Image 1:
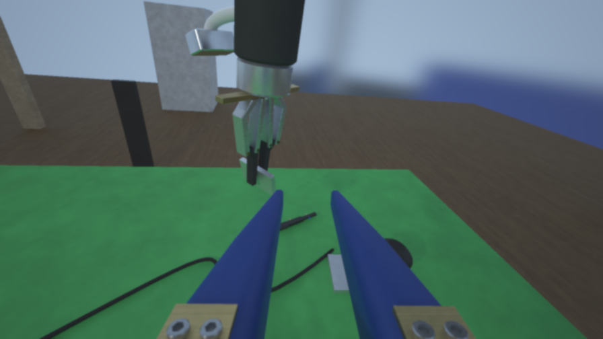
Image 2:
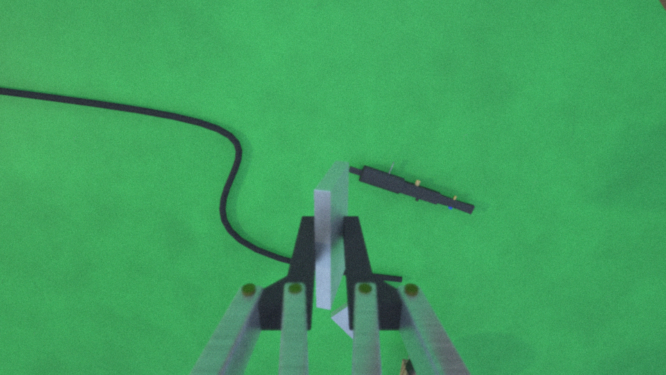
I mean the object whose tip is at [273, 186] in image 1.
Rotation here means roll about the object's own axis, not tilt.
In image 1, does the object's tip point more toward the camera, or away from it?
toward
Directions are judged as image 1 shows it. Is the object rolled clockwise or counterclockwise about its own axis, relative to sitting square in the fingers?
counterclockwise
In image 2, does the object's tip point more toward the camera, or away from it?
away
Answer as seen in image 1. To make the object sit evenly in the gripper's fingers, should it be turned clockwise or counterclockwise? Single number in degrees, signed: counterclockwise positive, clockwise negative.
-15
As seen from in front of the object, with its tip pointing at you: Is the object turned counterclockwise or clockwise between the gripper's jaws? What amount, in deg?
counterclockwise, 15°
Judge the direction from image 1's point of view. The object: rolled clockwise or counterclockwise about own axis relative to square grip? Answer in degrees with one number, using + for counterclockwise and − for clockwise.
+15
